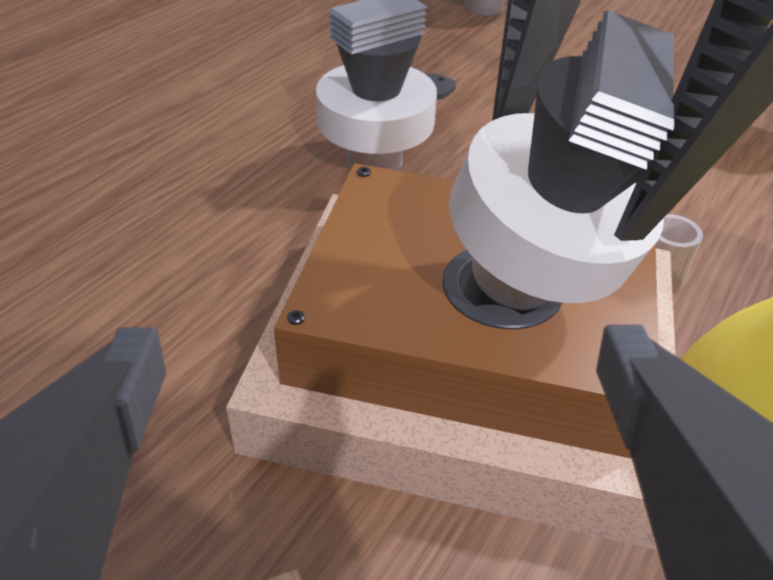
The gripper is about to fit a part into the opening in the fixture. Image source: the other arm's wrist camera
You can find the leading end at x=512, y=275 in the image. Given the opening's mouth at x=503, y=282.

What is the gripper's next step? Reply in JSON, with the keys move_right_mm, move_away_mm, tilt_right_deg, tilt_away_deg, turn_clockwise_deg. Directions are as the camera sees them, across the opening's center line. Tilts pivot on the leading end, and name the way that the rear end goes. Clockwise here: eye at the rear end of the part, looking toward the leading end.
{"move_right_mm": -2.4, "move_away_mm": 1.3, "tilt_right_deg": -14, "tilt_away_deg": 5, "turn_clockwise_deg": 0}
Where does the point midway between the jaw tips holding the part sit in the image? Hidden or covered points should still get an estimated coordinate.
x=560, y=183
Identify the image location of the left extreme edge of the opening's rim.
x=459, y=274
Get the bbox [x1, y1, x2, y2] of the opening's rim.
[458, 253, 548, 314]
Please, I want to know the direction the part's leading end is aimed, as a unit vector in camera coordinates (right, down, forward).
[-0.23, 0.60, 0.76]
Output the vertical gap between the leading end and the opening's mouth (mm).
4.7
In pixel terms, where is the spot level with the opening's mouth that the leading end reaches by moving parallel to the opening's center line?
x=510, y=286
